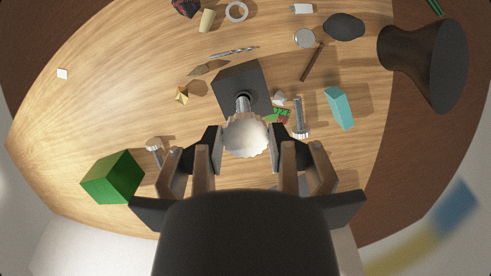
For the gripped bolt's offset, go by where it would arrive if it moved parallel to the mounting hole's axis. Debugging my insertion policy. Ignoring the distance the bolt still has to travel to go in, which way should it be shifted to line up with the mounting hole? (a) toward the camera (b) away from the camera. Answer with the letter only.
b

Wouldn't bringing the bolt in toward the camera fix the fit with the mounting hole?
No

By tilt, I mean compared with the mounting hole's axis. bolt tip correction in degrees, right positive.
3
